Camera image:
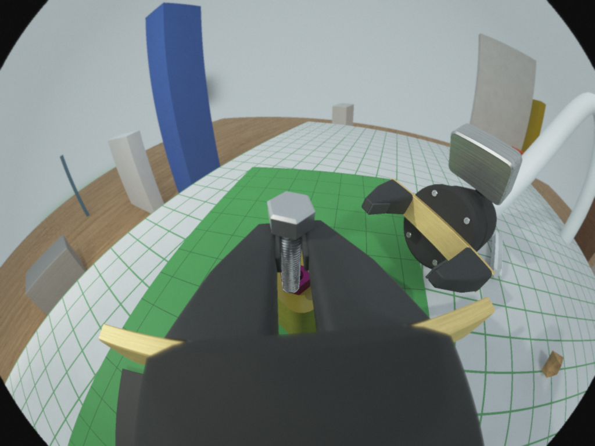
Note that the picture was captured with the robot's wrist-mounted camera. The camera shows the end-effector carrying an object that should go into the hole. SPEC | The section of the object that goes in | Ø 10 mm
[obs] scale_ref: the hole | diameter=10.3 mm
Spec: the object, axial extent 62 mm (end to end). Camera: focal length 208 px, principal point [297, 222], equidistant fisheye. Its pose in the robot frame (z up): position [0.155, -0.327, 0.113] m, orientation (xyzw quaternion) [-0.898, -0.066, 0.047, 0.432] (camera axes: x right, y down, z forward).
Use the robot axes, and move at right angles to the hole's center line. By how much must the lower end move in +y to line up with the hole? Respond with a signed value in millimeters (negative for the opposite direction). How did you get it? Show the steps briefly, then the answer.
Move right ≈ 3.1 mm, along [0.97, 0.23, 0.00]
Move away from the camera ≈ 8.6 mm, along [-0.23, 0.97, 0.00]
y: 3.1 × 0.23 + 8.6 × 0.97 = 9.1 mm
Final answer: 9.1
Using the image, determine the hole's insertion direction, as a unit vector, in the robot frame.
[0.00, 0.00, -1.00]
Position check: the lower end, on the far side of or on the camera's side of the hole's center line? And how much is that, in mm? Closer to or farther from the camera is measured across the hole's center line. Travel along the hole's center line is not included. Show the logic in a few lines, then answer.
Lower end at [290, 286], hole at [295, 275]
Gap along the axis ≈ 0.7 mm
Pushed straight in, it lands at [290, 287]
Its miss has a component of 11.7 px towards the camera
Scale that way ≈ 1.35 px/mm
Offset = 11.7 / 1.35 = 8.7 mm
Final answer: 8.7 mm to the camera's side
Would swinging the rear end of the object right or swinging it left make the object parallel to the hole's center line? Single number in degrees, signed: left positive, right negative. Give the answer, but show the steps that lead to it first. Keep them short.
Lower end at [290, 286]
50 mm back along its center line: [290, 226]
If it were straight, that would be at [284, 216]
The difference has a component of 5.4 px right
At about 2.5 px/mm, that's 5.4 / 2.5 = 2.2 mm
Its rear end leans asin(2.2 / 50) = 3° that way, so its lower end points left
Final answer: 3
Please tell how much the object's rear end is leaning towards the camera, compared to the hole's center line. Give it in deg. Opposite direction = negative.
7
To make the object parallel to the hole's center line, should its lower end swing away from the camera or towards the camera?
Towards
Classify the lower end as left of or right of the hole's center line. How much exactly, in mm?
3.1 mm left
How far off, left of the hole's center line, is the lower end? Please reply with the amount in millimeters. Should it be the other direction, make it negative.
3.1
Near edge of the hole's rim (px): [295, 281]
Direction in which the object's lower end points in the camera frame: [-0.02, 0.70, 0.71]
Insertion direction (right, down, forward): [0.03, 0.78, 0.62]
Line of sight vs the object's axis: 27 degrees
